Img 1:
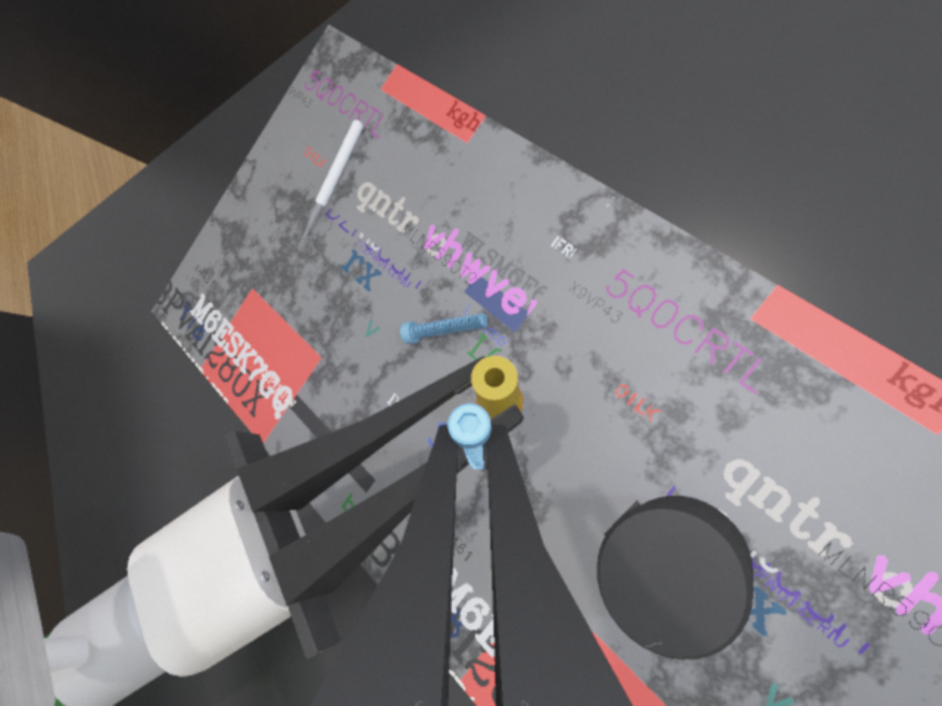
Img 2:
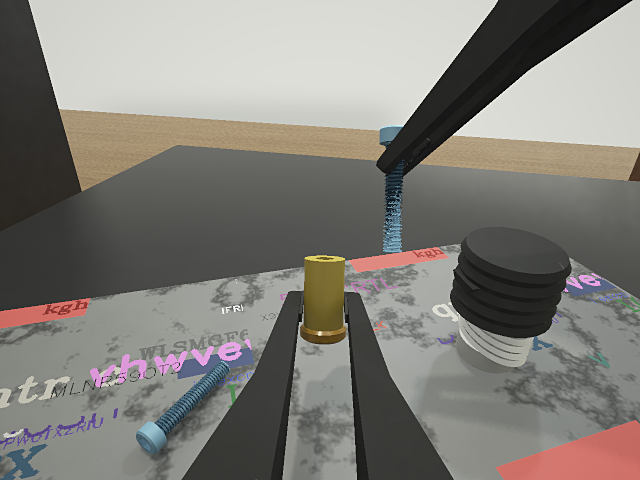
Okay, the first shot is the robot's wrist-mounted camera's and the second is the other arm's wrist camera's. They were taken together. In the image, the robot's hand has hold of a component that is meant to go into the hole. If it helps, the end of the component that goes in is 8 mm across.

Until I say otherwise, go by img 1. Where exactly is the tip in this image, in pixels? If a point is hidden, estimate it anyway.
(479,459)
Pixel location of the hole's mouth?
(494,377)
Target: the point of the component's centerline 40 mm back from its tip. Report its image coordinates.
(471,431)
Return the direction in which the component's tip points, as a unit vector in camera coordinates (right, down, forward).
[0.07, 0.39, 0.92]
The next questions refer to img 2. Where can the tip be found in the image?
(392,252)
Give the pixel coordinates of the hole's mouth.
(324,258)
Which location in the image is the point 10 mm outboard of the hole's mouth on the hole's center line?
(325,236)
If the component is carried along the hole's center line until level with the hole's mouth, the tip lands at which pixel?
(391,267)
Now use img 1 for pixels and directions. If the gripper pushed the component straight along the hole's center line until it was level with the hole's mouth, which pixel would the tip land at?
(480,462)
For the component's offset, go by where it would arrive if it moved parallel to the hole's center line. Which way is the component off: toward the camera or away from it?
Toward the camera, 31 mm.
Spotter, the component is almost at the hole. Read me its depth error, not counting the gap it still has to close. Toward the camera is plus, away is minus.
+31 mm
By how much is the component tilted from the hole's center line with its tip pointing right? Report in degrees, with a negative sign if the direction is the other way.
-2
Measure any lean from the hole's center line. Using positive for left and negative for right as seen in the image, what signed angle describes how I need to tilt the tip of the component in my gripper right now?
-2°
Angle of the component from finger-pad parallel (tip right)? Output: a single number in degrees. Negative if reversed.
+4
